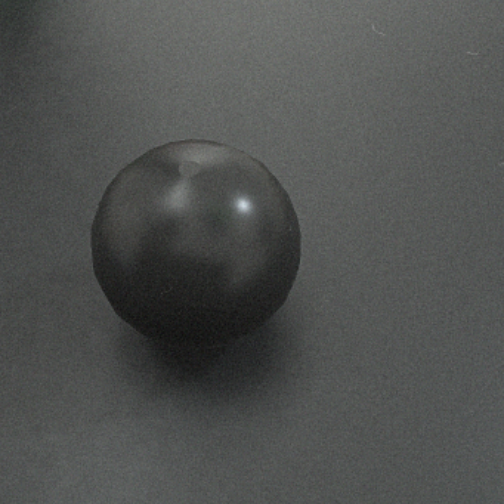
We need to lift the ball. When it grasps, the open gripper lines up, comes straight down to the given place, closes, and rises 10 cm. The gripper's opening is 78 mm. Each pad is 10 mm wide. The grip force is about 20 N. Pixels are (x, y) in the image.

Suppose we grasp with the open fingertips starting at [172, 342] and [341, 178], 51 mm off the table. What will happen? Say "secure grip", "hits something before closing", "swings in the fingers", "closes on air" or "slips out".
slips out
